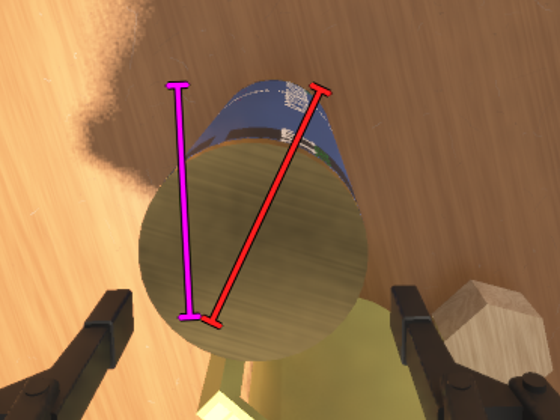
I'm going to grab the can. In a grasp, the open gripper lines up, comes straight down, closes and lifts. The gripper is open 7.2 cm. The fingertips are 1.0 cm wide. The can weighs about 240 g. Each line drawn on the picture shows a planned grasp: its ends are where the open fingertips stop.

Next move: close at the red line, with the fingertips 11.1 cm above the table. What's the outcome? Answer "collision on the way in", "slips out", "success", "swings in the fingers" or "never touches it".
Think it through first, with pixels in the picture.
Open fingertips: (211, 321) and (320, 89)
Way in: clear.
The fingers overlap it by 2.3 cm from their tips.
Width at the pads: 5.2 cm
Once gripped, the pads press on it head-on.
Weight: about 240 g
Center of mass: (267, 173), 0.1 cm horizontally from the middle of where it's gripped
The pads can hold that.
Answer: success
